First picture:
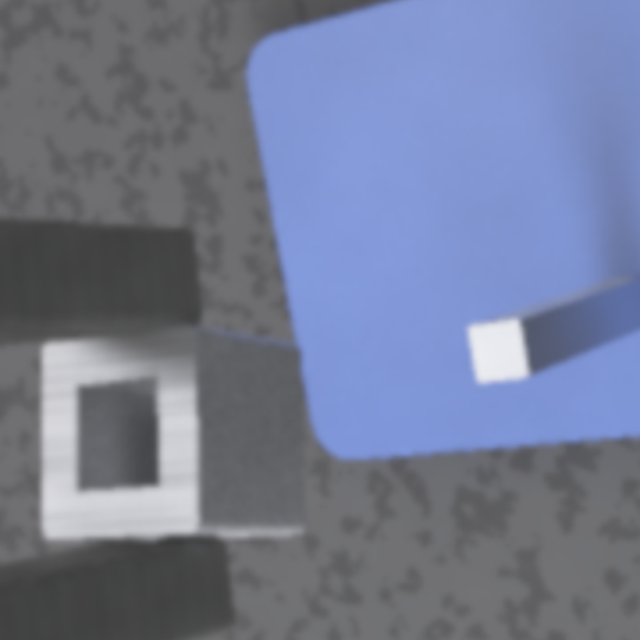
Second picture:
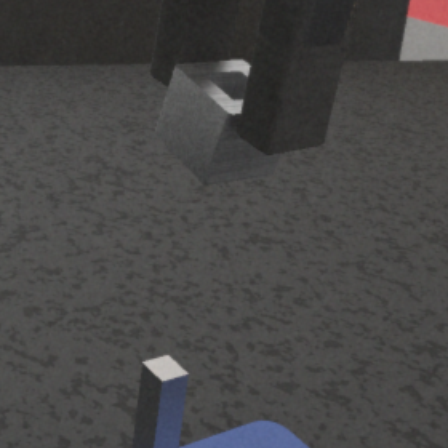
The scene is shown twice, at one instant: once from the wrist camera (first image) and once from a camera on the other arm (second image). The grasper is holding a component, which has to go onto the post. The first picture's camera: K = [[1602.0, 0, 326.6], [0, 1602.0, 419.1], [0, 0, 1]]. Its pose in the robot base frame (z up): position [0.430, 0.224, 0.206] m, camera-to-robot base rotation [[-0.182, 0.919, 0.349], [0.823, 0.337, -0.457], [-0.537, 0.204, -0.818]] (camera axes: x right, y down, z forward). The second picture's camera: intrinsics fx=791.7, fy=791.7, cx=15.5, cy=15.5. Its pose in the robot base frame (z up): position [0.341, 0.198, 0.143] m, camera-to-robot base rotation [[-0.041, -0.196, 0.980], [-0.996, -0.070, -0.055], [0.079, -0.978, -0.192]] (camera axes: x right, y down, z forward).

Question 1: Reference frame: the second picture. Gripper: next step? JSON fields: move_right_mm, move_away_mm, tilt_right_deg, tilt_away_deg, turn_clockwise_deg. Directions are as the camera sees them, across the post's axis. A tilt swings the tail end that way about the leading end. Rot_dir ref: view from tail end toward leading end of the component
{"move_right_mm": -3.6, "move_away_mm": -3.9, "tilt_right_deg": -10, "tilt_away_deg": 12, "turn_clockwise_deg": -1}

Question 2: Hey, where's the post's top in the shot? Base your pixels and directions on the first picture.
(498, 351)

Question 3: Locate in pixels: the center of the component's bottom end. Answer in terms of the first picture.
(229, 444)

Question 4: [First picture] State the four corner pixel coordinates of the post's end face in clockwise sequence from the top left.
(468, 326), (518, 319), (528, 376), (477, 382)

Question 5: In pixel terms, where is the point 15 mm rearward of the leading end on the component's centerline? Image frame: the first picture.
(122, 435)

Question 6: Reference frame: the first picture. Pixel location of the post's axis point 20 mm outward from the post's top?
(410, 384)

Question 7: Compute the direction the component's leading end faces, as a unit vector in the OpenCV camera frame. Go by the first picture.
[0.55, 0.06, 0.83]

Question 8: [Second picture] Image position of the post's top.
(165, 367)

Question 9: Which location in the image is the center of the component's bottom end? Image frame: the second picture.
(212, 153)

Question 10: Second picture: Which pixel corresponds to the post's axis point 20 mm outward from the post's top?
(177, 277)

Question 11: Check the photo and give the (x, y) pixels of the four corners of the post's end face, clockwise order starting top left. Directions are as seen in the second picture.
(142, 362), (168, 355), (188, 373), (162, 381)

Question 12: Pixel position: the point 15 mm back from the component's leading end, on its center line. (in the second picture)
(235, 88)

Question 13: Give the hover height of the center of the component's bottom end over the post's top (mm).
44.9 mm

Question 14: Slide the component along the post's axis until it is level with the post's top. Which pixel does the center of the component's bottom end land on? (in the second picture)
(184, 360)

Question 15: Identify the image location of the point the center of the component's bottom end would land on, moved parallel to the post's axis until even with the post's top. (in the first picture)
(458, 360)
